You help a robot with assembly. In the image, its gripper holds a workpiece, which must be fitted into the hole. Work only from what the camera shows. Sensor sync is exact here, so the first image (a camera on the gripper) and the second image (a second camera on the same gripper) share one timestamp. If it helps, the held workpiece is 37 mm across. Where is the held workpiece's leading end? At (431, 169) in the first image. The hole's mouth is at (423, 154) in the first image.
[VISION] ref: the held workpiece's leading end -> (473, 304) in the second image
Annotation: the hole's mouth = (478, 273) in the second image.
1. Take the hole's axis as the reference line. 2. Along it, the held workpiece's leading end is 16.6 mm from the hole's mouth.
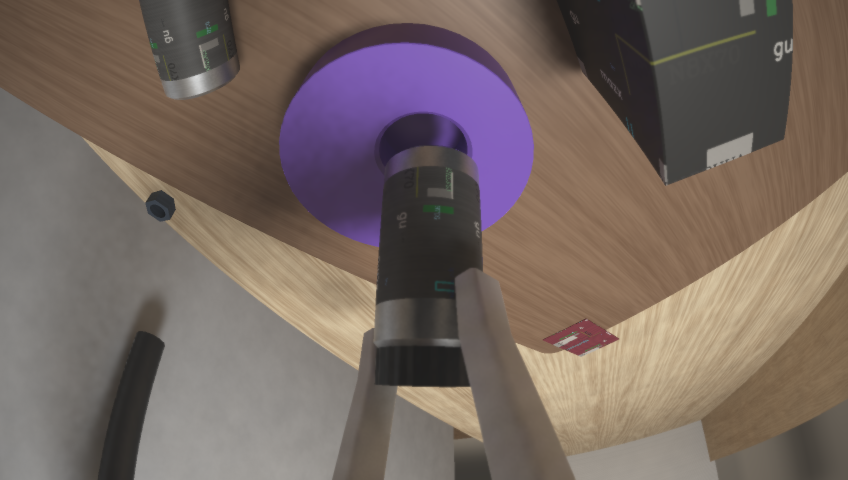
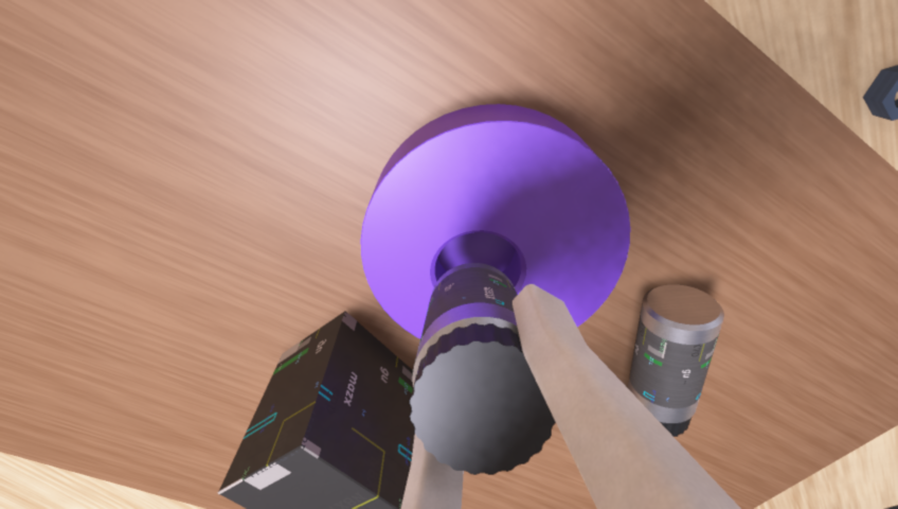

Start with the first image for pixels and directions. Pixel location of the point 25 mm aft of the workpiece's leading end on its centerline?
(430, 226)
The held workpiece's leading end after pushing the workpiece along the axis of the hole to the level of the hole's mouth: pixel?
(431, 145)
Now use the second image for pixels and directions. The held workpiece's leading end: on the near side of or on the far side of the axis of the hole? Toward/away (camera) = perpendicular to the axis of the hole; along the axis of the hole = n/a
far side
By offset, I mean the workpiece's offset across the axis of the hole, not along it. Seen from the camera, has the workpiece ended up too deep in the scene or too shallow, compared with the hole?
Too deep
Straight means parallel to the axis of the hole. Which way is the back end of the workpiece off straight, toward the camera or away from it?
Toward the camera, by 20°.
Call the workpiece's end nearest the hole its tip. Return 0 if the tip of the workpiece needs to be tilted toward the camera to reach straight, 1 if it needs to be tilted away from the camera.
0
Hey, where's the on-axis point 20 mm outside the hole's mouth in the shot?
(481, 299)
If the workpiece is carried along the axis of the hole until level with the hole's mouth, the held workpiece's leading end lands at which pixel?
(471, 282)
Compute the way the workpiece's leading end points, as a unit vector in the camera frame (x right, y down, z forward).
[0.02, -0.21, 0.98]
